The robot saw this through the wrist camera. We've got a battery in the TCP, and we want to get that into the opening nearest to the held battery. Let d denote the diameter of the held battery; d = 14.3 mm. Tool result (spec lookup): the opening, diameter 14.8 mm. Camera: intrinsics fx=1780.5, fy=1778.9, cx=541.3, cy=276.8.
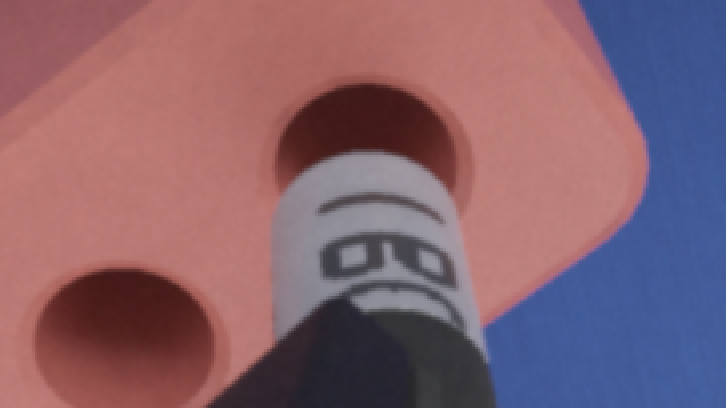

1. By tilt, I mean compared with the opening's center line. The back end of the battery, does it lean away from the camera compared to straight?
Yes
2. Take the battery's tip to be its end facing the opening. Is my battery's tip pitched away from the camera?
No.
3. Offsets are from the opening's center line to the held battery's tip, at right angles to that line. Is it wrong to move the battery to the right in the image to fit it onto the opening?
No
